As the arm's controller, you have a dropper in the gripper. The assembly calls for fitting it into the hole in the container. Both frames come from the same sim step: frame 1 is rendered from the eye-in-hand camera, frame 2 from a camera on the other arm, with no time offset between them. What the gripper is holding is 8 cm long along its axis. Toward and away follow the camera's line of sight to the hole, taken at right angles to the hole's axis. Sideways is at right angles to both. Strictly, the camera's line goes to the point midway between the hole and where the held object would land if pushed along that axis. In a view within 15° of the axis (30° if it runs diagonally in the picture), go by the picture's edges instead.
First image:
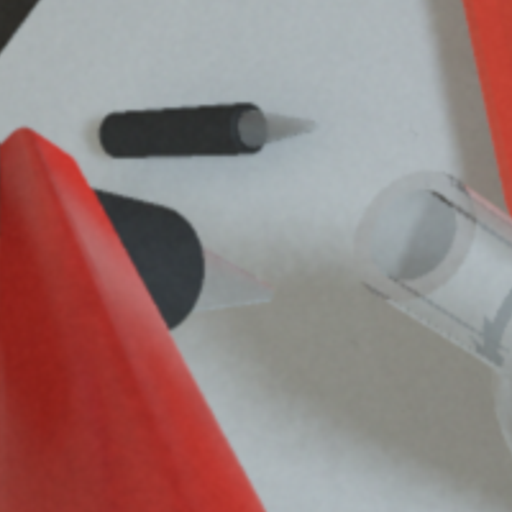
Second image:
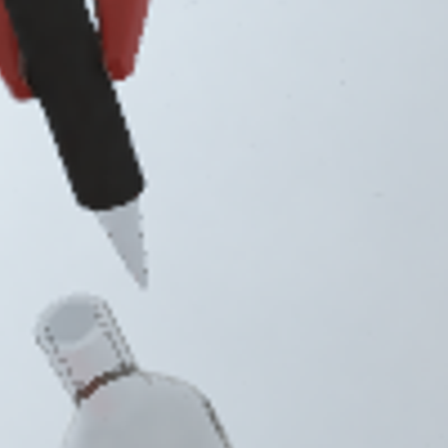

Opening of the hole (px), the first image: (412, 234)
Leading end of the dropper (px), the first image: (267, 293)
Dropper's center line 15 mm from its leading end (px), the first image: (196, 278)
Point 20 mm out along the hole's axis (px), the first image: (305, 163)
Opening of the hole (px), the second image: (71, 322)
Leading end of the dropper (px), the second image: (143, 286)
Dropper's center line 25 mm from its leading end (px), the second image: (110, 188)
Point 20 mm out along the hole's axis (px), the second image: (40, 265)
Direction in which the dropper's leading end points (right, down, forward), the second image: [0.14, 0.86, 0.49]
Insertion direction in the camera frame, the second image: [0.07, 0.67, 0.74]
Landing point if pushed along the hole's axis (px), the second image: (151, 302)
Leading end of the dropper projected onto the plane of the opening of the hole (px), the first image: (297, 310)
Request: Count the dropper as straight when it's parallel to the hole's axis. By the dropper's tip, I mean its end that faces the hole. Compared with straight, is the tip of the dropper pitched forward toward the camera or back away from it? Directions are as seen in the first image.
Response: The tip is pitched back away from the camera.
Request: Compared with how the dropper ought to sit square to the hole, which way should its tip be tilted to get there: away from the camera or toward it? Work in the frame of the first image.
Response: Toward it
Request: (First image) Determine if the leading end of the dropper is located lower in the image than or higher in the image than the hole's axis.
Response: Lower
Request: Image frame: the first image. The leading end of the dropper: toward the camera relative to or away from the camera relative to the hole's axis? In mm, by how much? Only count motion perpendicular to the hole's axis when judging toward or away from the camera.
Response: 9.0 mm away
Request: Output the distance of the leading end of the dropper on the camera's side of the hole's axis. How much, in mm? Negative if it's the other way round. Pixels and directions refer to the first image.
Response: -9.0
